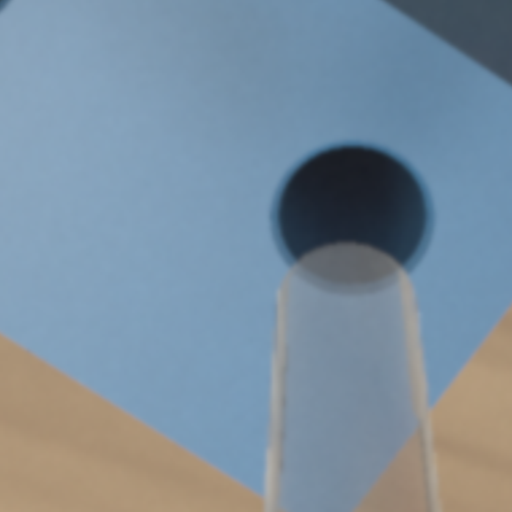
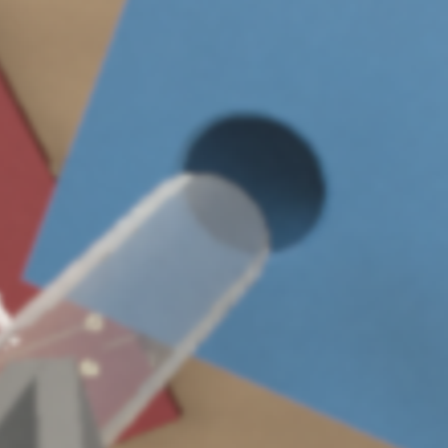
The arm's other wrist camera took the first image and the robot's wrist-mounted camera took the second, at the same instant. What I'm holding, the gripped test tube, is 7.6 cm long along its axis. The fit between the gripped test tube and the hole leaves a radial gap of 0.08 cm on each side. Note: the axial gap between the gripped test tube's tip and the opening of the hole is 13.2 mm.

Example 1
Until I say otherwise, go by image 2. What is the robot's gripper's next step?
It's lined up and straight, so push it straight in.
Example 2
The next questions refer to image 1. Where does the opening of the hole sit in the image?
(352, 218)
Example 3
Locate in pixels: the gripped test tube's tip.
(346, 303)
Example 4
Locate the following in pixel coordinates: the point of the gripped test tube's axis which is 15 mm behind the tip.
(349, 419)
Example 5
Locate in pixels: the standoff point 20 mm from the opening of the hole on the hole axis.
(357, 346)
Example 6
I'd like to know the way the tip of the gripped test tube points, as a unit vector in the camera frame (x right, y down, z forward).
[0.01, -0.22, 0.97]
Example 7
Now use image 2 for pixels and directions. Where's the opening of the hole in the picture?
(252, 187)
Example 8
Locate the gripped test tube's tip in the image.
(207, 233)
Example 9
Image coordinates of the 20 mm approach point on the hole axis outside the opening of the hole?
(170, 270)
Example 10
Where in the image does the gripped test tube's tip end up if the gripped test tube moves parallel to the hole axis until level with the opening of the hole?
(258, 181)
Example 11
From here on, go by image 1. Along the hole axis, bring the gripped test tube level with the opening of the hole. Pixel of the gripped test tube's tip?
(343, 223)
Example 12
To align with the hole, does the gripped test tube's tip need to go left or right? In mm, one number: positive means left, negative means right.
-0.6
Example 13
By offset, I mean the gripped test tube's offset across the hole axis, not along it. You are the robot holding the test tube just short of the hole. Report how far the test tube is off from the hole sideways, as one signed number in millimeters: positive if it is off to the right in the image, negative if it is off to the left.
-0.6 mm
